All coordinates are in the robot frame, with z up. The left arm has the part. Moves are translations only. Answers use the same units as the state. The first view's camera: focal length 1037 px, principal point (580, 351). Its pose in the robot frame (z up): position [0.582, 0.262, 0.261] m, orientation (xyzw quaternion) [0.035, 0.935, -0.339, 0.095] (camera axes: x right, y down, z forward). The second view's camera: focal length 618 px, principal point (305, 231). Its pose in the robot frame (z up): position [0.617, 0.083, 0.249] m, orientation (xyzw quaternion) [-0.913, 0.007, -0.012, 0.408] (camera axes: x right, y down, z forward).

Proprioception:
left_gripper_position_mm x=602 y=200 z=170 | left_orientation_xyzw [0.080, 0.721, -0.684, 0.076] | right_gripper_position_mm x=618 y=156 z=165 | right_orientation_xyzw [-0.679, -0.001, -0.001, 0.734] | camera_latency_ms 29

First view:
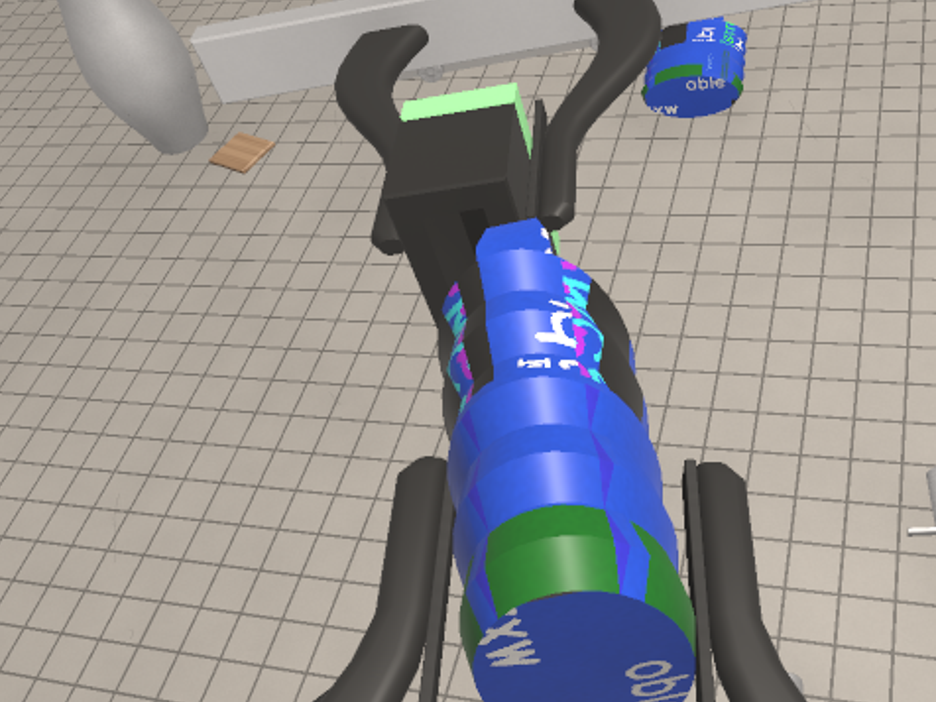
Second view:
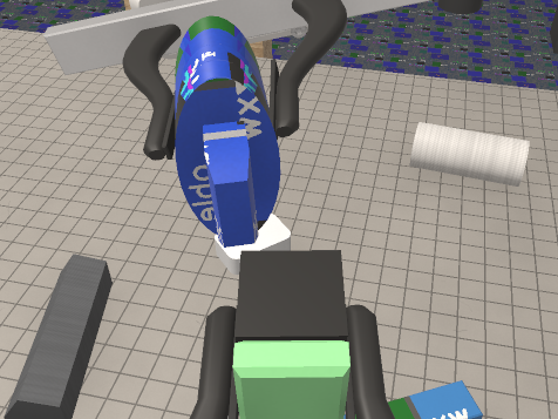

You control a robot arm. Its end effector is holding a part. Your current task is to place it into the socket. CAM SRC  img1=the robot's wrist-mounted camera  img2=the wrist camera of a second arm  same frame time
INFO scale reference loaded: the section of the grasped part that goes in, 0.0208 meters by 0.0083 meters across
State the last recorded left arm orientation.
[0.080, 0.721, -0.684, 0.076]
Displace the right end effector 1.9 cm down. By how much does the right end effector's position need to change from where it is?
x=0 y=0 z=-19
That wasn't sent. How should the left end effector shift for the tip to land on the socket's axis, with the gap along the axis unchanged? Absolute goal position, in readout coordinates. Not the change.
x=613 y=201 z=160
